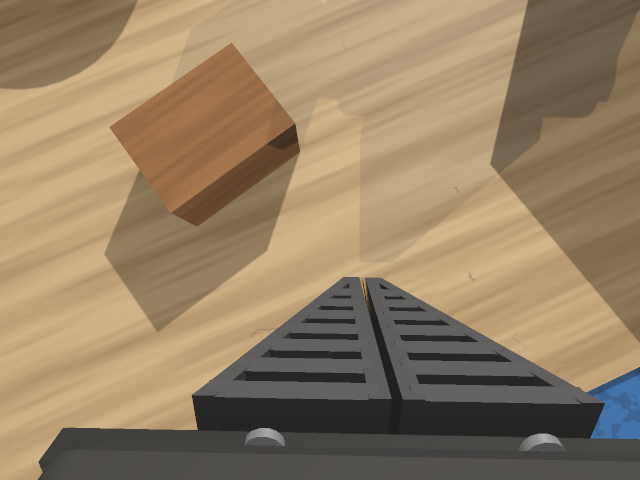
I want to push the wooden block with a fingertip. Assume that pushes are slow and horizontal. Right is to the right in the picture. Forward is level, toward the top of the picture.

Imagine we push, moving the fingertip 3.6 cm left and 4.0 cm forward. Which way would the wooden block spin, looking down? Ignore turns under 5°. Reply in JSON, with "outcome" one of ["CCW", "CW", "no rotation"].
{"outcome": "no rotation"}
